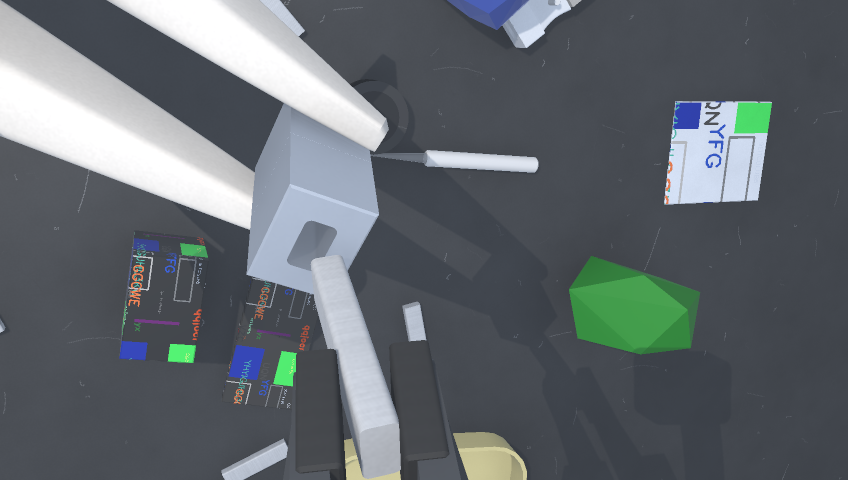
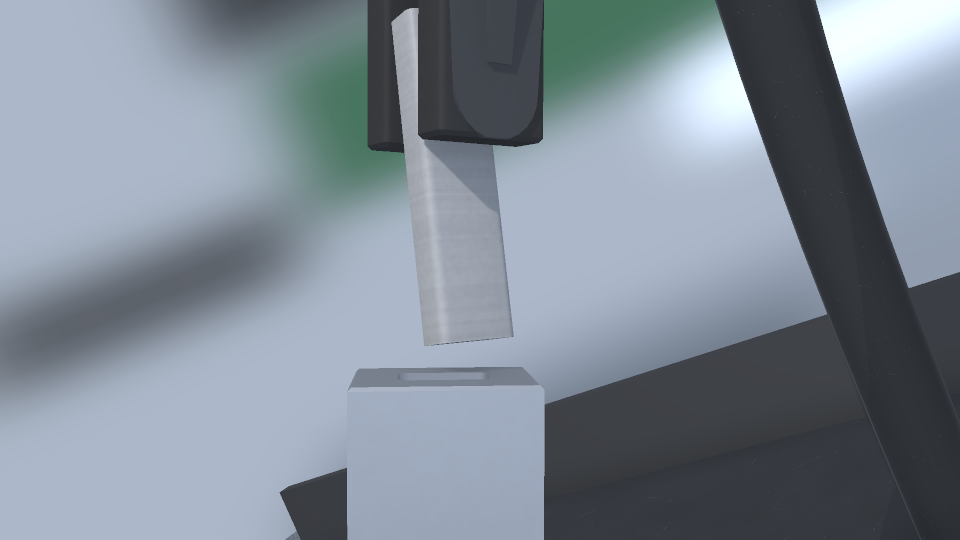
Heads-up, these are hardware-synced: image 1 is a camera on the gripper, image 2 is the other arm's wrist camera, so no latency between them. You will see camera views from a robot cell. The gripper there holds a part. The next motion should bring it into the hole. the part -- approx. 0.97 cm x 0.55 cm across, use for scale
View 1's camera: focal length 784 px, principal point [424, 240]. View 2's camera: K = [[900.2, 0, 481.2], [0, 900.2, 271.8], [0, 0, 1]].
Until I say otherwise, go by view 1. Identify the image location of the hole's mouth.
[311, 246]

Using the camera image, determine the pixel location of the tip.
[328, 279]

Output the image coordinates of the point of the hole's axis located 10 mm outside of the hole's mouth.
[312, 284]

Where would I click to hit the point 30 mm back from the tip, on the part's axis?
[367, 406]

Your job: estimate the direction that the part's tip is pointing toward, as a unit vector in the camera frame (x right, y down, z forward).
[-0.28, -0.55, 0.79]

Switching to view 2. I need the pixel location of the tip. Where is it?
[469, 341]

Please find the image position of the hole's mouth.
[443, 376]

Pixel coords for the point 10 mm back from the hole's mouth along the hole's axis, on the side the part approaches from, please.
[443, 285]

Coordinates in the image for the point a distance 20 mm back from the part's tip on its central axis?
[451, 170]

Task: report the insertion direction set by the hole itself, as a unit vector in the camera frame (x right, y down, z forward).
[0.00, 1.00, 0.02]

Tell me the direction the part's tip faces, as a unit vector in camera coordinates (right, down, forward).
[0.11, 0.99, -0.09]

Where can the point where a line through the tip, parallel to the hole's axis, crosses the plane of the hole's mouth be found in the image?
[469, 370]

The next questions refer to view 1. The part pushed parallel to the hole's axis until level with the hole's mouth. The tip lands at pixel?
[328, 267]

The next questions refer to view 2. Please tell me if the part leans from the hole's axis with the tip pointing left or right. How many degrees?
right, 6 degrees

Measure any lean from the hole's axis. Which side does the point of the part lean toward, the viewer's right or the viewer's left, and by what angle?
The viewer's right, 6°

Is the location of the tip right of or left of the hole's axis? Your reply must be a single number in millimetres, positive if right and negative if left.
3

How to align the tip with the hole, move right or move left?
left

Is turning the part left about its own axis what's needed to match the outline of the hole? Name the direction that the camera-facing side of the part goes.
yes

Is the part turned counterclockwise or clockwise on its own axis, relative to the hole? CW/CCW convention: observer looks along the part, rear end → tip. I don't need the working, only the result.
counterclockwise

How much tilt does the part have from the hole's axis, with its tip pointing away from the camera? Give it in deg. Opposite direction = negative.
-7

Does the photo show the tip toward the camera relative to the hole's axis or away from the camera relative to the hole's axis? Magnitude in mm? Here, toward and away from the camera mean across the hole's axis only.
away, 4 mm

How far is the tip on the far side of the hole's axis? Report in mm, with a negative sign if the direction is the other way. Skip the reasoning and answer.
4

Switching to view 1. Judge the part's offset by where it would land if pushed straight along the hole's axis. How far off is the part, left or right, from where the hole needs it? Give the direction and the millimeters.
3 mm right

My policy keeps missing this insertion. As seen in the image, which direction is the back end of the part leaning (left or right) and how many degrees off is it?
Right, 9 degrees

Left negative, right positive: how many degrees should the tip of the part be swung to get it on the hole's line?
9°
